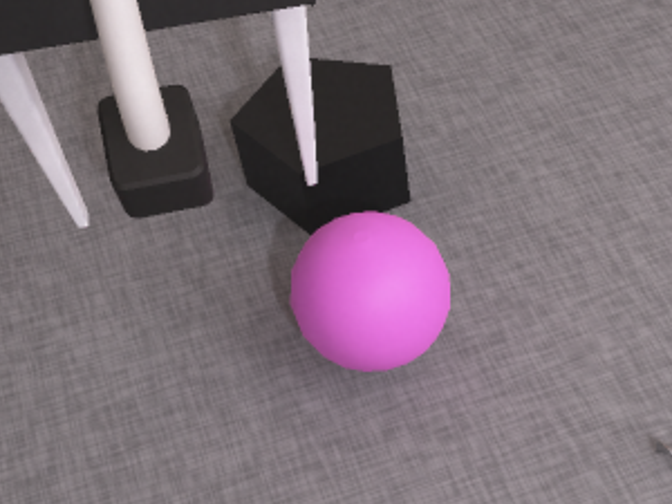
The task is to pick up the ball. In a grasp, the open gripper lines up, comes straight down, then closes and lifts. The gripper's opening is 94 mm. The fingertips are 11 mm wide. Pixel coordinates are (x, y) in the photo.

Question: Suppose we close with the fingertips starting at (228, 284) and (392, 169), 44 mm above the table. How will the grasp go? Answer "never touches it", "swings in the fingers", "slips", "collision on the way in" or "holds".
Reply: never touches it
